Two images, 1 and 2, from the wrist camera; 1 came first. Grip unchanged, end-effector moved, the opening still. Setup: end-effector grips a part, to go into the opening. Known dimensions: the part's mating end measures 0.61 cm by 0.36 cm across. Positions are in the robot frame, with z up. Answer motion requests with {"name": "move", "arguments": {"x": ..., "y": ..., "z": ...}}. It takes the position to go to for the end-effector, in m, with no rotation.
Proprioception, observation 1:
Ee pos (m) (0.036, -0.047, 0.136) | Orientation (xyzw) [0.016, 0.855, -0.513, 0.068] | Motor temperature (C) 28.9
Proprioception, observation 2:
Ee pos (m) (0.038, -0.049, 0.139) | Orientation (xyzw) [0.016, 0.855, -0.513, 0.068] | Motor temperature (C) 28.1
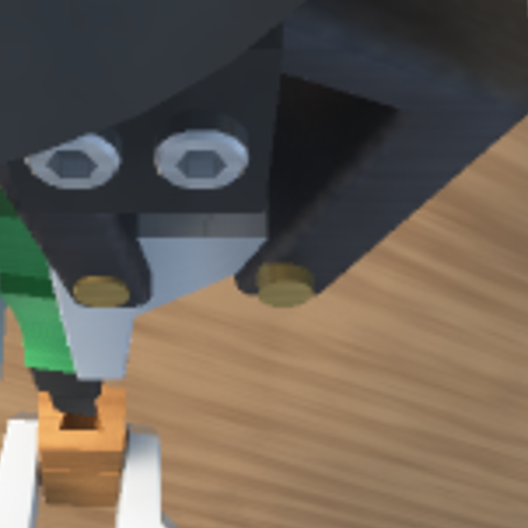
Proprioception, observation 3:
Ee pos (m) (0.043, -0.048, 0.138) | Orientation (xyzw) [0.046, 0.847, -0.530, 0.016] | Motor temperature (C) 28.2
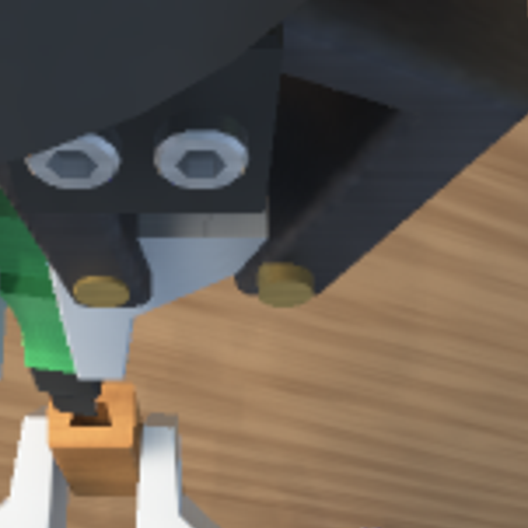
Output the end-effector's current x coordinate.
0.043
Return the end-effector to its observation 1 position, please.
{"name": "move", "arguments": {"x": 0.036, "y": -0.047, "z": 0.136}}
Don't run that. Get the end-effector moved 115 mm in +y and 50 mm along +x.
{"name": "move", "arguments": {"x": 0.093, "y": 0.067, "z": 0.138}}
